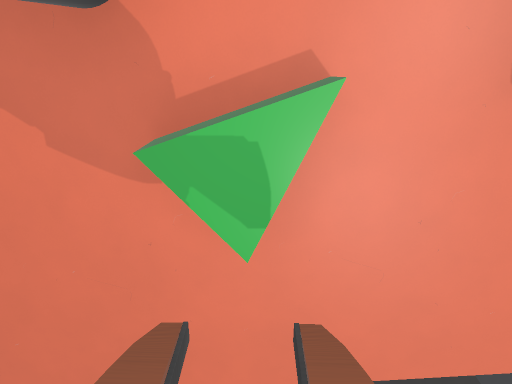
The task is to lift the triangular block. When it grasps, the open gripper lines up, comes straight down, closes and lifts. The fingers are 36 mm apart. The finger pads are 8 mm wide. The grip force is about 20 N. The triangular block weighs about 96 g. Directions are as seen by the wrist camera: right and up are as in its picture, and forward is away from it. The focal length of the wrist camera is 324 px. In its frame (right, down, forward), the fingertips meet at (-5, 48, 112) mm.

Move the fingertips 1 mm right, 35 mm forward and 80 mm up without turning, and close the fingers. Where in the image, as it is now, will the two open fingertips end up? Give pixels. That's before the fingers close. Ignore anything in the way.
(207, 120) and (286, 121)

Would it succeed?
No

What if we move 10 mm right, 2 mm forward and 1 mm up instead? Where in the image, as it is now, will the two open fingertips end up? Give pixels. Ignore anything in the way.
(217, 324) and (319, 325)

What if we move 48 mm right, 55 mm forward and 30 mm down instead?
(304, 342) and (374, 343)

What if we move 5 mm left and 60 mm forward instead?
(202, 282) and (270, 282)

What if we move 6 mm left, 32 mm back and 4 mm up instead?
(139, 370) and (285, 373)
